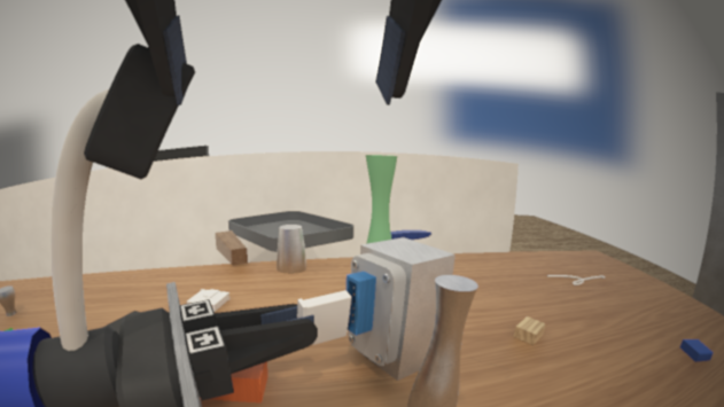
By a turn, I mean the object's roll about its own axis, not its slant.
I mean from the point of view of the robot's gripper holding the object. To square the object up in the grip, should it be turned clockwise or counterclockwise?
Counterclockwise
